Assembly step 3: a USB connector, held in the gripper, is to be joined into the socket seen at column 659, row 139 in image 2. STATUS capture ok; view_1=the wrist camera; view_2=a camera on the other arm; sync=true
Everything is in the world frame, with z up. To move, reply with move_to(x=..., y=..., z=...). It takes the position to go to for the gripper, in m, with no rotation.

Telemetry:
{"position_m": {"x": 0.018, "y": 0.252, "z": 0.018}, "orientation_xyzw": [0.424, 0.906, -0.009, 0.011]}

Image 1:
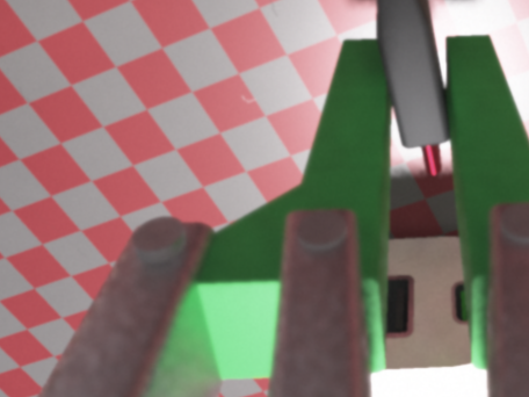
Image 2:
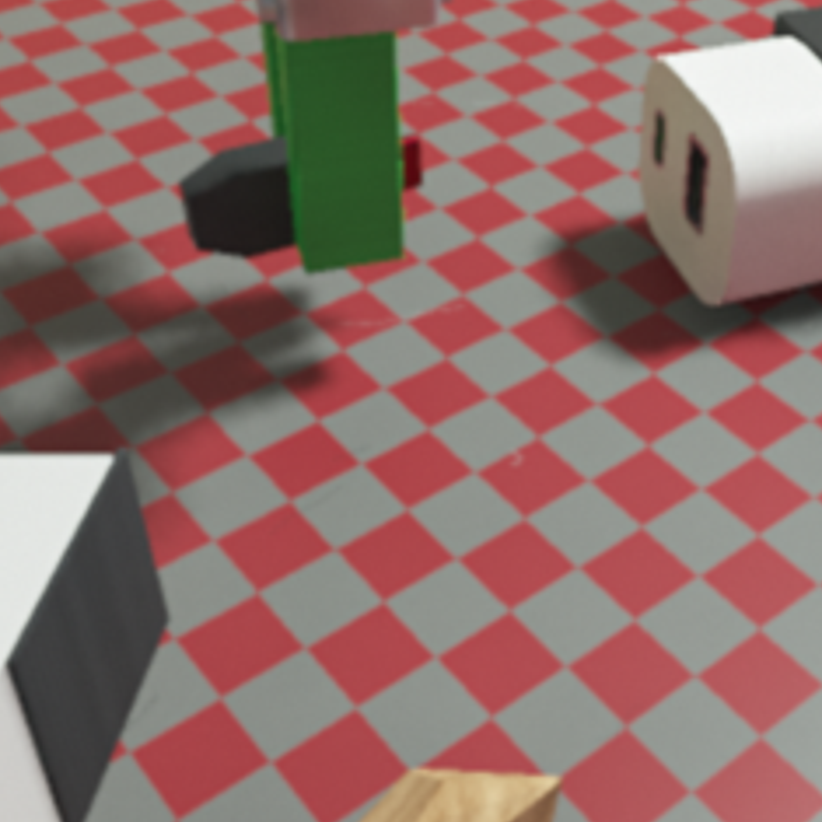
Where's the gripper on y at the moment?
0.252 m

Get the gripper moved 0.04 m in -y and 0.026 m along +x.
move_to(x=0.044, y=0.212, z=0.018)
